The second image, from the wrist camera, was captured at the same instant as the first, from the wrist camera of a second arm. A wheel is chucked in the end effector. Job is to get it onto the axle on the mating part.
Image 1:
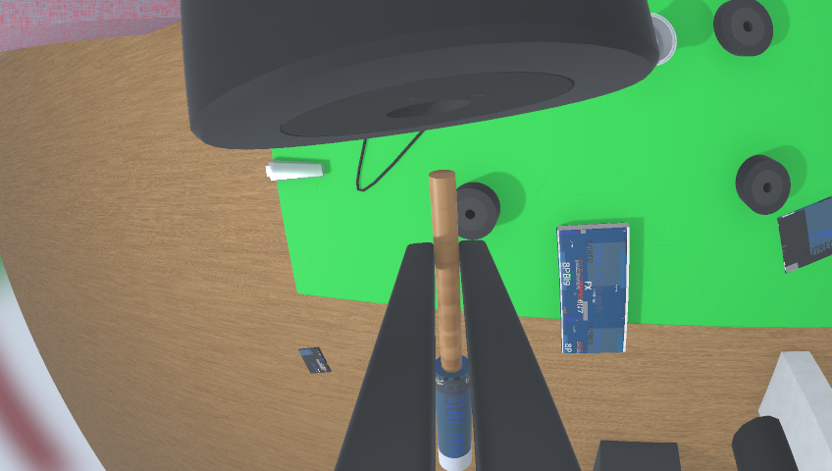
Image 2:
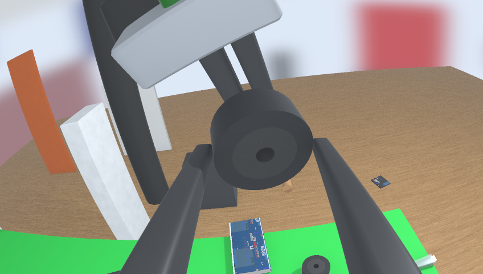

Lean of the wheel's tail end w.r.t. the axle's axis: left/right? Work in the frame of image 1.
Left
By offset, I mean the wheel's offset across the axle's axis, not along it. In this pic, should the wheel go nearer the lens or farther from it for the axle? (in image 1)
Farther
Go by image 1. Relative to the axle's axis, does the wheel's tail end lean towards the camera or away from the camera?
Away
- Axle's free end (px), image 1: (442, 173)
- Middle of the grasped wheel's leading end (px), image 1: (427, 109)
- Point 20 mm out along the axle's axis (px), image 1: (436, 88)
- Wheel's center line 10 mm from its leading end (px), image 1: (411, 13)
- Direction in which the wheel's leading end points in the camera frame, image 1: [0.16, 0.98, 0.13]
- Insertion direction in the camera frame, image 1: [0.08, 0.89, 0.46]
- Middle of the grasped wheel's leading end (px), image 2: (255, 128)
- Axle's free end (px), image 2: (287, 188)
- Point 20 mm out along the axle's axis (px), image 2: (290, 206)
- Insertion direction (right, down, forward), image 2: [0.05, -0.36, 0.93]
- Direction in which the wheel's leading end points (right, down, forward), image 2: [-0.17, -0.59, 0.79]
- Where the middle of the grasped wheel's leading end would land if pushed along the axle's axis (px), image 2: (255, 113)
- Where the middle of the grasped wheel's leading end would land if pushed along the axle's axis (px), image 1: (442, 328)
